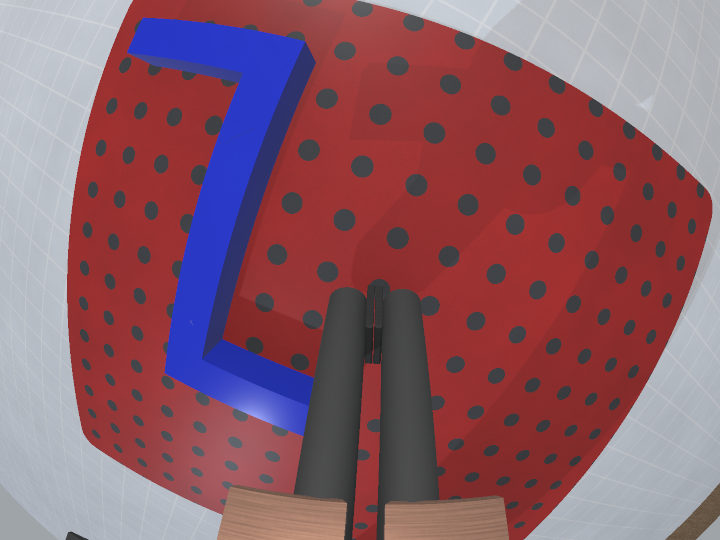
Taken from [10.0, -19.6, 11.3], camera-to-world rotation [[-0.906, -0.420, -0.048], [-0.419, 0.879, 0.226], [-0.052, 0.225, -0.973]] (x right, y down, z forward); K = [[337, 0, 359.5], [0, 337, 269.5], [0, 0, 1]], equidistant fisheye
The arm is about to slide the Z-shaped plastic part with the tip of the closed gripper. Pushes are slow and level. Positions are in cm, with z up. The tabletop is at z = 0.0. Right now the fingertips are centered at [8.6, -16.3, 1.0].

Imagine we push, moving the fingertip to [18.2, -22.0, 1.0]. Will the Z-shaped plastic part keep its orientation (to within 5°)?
No

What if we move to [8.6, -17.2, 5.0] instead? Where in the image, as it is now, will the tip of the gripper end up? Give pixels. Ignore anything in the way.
[391, 329]
